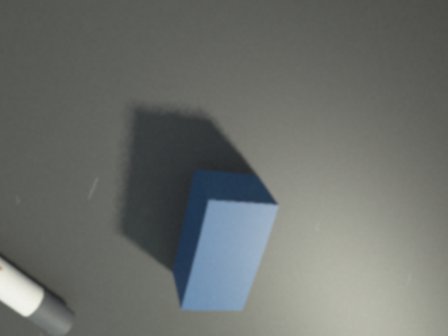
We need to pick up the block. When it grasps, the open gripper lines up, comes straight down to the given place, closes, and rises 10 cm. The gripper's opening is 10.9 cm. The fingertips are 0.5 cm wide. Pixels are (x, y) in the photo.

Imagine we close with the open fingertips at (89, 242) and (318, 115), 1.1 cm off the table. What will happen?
A finger catches its edge, and pushes it aside.
